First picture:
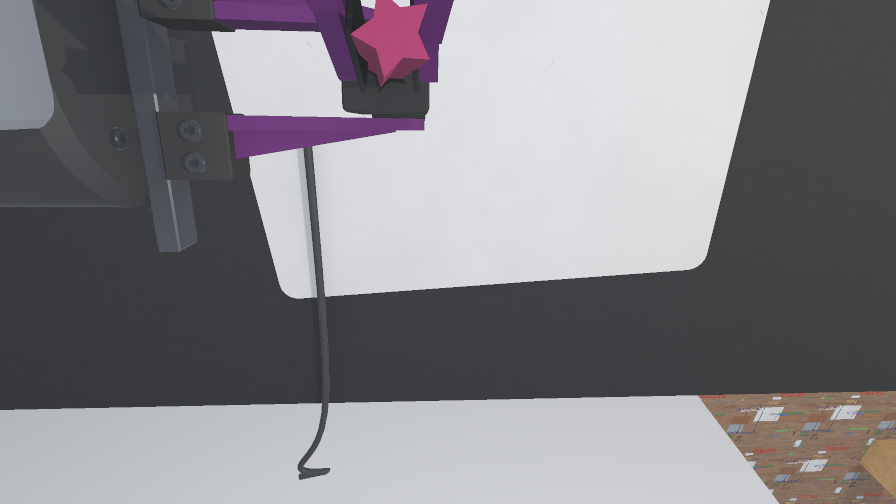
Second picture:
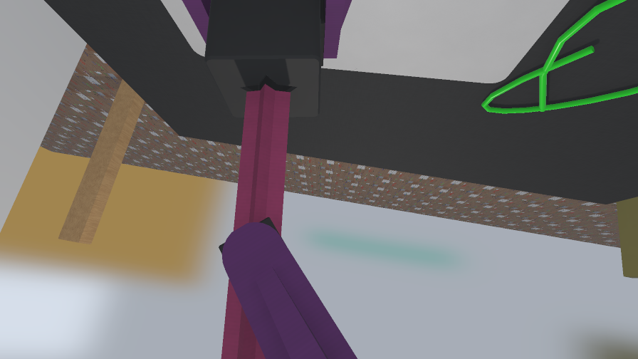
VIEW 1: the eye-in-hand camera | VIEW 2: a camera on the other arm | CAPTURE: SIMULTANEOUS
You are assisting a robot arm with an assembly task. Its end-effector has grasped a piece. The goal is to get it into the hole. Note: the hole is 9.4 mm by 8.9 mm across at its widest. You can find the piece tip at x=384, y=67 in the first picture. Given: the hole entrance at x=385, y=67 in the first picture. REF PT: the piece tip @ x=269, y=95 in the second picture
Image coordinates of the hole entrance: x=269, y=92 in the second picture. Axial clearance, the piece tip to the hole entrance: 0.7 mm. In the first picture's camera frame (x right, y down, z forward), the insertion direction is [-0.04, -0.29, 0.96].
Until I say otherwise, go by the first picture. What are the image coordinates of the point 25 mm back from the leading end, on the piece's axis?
x=387, y=58
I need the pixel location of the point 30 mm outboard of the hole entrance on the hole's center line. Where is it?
x=370, y=45
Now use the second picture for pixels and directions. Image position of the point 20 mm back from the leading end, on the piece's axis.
x=262, y=195
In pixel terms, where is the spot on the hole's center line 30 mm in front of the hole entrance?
x=264, y=245
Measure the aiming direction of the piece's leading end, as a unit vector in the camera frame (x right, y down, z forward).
[0.05, -0.98, 0.19]
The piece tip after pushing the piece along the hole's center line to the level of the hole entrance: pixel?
x=270, y=92
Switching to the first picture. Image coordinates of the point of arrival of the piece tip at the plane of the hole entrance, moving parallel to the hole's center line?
x=385, y=67
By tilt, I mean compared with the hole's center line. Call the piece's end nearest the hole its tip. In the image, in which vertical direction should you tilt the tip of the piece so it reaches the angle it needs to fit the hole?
Down
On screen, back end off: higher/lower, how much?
Lower, 3°
